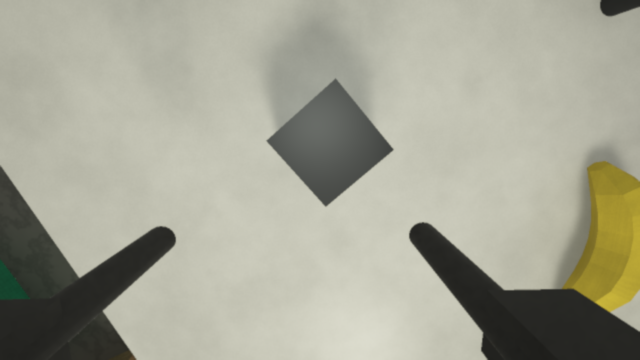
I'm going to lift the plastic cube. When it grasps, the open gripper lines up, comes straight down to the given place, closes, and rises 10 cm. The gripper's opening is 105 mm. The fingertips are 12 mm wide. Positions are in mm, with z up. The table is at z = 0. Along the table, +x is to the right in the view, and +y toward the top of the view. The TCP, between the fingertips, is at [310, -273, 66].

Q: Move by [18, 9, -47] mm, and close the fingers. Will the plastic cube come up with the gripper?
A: No.

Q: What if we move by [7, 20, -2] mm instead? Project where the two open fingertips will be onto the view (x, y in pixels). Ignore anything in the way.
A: [191, 194] and [425, 191]

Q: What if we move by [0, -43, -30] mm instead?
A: [206, 288] and [388, 285]
